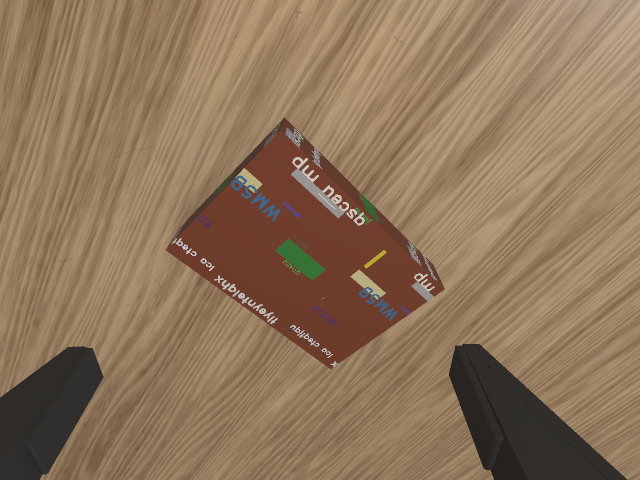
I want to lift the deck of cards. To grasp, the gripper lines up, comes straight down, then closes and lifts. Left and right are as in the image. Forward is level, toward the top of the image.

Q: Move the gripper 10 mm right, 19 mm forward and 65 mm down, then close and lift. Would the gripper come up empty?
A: Yes
